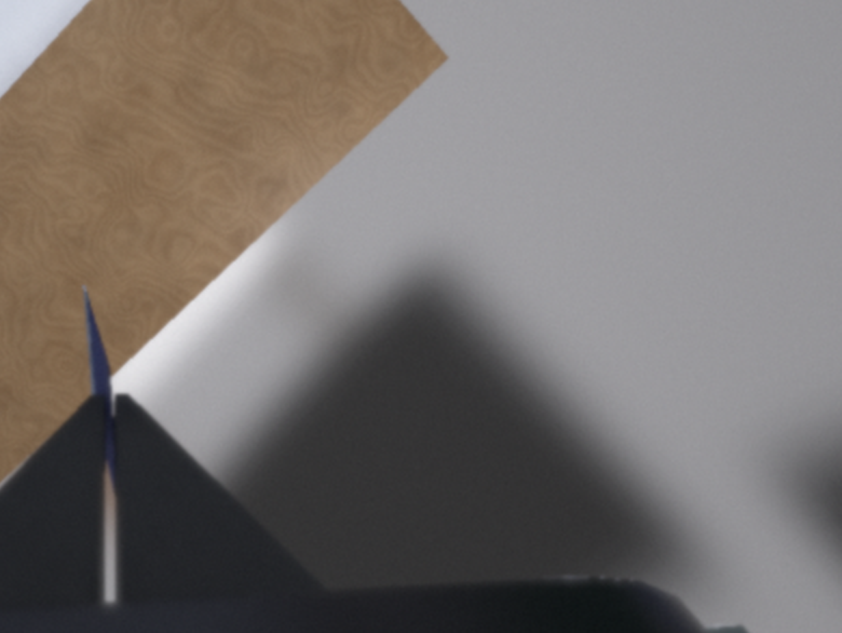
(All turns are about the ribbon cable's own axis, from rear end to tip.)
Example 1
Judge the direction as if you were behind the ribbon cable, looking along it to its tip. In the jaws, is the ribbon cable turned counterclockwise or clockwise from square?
counterclockwise
